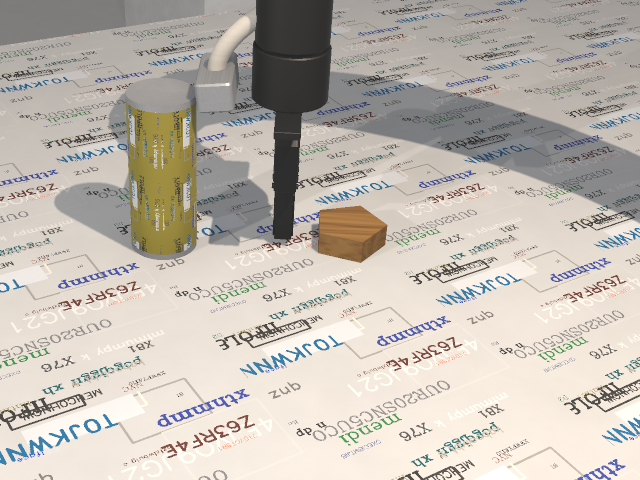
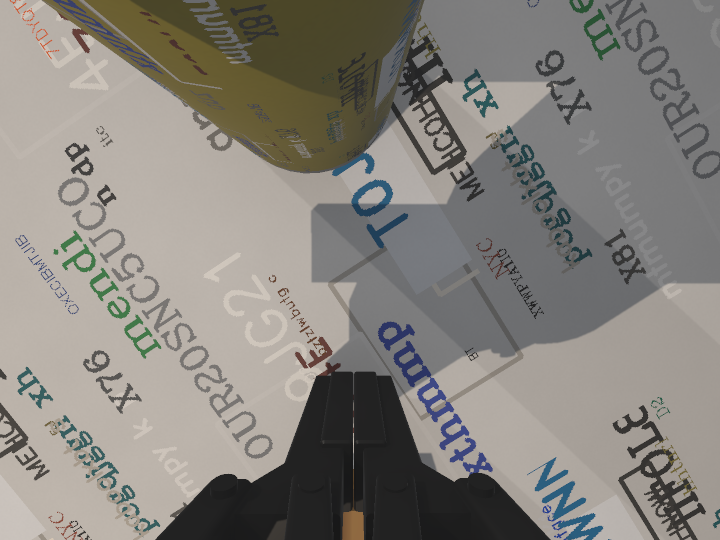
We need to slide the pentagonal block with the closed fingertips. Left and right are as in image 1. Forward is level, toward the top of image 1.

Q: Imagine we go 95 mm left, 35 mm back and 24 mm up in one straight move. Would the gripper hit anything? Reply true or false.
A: true
